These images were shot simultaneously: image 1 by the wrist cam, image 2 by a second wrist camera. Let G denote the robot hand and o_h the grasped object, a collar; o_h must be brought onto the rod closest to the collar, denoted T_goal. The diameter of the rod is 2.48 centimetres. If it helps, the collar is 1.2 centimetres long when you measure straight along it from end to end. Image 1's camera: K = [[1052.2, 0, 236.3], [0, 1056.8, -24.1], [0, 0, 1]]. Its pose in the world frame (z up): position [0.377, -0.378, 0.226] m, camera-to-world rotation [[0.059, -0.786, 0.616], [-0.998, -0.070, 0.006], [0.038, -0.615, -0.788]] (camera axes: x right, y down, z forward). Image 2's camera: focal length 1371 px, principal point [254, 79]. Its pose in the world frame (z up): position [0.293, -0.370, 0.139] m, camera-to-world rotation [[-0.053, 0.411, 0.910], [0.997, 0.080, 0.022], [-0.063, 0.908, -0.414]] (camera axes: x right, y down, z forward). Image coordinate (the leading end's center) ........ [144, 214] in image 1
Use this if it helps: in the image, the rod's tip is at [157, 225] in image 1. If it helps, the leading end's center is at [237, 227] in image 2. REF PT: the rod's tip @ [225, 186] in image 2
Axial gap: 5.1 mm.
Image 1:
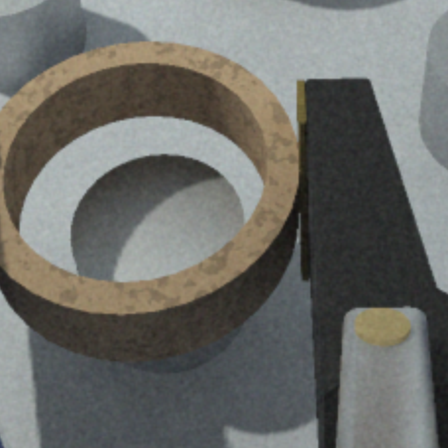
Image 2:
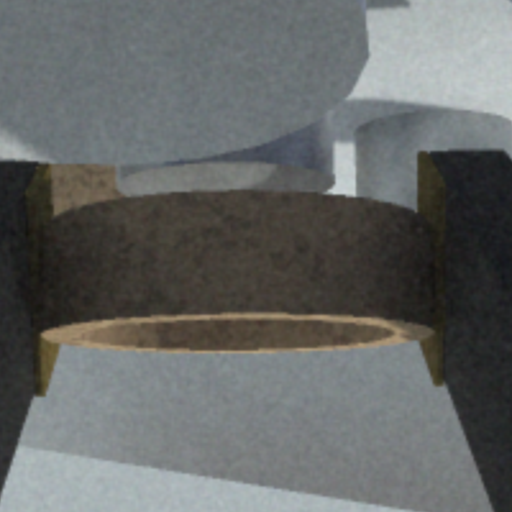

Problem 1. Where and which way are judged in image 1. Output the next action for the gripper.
It's lined up and straight, so slide it straight on.
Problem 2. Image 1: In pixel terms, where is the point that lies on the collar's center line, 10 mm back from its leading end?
[137, 171]
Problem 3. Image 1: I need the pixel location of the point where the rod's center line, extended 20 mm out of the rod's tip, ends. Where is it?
[142, 138]
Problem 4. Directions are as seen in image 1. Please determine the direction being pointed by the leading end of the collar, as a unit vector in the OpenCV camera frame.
[0.03, 0.72, 0.69]
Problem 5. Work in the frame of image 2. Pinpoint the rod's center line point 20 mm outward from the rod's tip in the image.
[228, 365]
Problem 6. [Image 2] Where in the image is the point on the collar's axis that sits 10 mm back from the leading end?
[237, 318]
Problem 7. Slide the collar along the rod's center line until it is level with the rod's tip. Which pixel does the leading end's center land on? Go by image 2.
[236, 183]
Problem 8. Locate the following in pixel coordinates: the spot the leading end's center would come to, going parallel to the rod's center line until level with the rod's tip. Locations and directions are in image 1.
[148, 235]
